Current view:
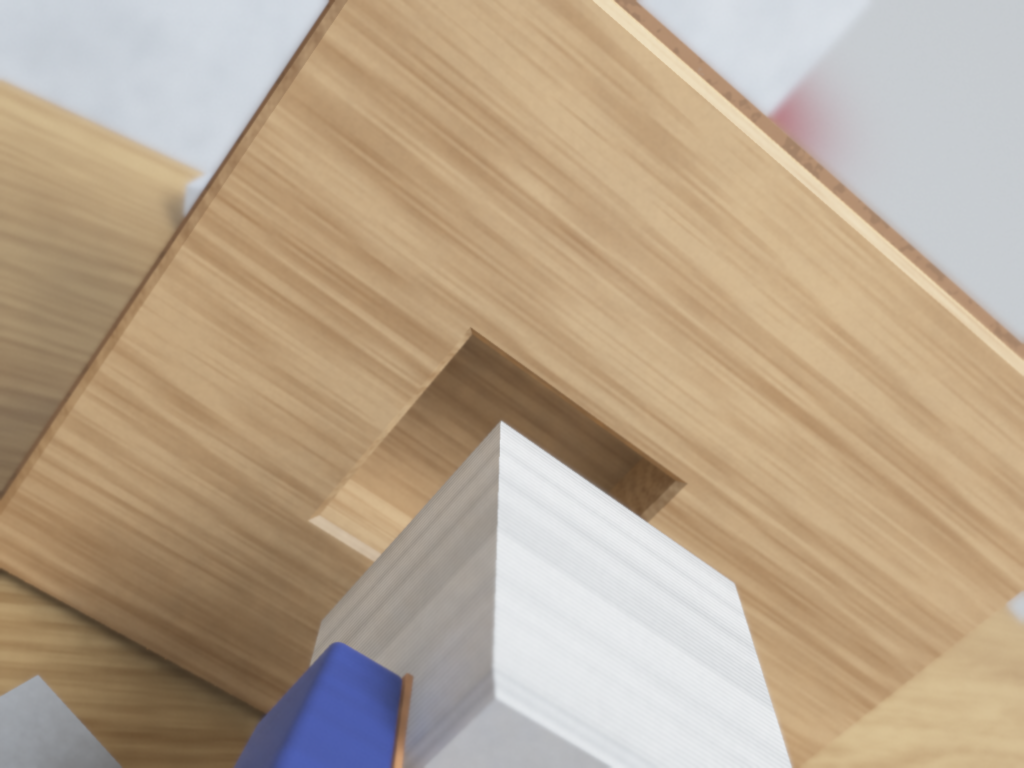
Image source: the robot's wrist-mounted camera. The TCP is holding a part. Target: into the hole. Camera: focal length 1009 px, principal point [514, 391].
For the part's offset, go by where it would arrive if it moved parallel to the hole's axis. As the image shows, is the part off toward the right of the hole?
Yes
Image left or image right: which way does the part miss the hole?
Image right
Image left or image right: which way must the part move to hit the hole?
Image left
